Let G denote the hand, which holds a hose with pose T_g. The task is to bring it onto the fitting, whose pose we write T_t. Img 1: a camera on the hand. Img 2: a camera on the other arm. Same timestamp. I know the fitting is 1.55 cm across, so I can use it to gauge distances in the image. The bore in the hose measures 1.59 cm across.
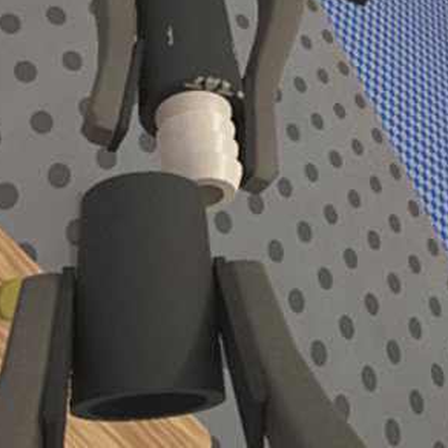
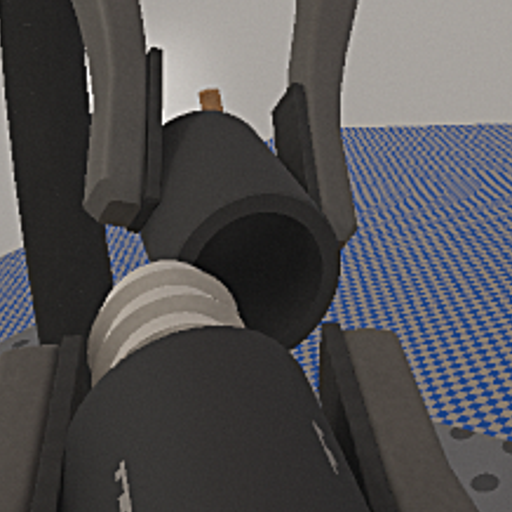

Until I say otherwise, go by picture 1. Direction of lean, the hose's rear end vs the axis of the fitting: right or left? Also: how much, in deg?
Left, 0.5°

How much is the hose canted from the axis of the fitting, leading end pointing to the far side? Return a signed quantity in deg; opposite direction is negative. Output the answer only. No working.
-4.0

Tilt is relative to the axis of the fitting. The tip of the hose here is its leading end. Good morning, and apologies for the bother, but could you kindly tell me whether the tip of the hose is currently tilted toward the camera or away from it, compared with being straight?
Toward

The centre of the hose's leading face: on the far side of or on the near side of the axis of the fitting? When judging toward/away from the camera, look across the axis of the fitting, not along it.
Near side

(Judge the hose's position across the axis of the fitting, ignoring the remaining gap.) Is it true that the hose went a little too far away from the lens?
No
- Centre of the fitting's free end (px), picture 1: (202, 196)
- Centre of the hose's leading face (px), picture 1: (143, 200)
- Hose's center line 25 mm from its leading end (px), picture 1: (147, 379)
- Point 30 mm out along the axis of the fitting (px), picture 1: (226, 400)
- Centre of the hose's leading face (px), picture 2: (257, 280)
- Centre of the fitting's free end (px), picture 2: (158, 313)
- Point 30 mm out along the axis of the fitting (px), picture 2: (124, 180)
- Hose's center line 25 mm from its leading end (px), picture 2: (205, 188)
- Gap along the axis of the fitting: 2.5 mm
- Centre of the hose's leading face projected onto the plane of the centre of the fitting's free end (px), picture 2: (263, 293)
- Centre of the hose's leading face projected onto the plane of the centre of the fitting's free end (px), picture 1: (142, 186)

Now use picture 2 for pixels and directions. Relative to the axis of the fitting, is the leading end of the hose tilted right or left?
Right
